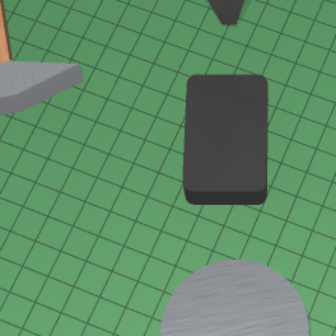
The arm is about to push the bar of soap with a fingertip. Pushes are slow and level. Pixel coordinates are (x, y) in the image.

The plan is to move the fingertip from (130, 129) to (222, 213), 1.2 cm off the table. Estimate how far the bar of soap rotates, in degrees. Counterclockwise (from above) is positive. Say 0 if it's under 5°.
27
